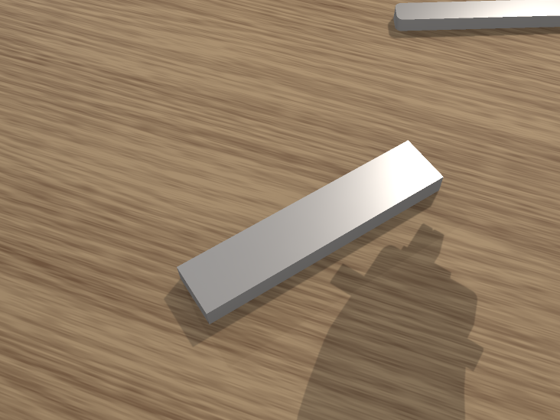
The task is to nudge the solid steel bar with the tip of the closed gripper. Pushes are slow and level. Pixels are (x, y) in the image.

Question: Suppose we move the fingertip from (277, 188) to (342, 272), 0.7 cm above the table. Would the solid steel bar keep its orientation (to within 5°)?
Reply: No
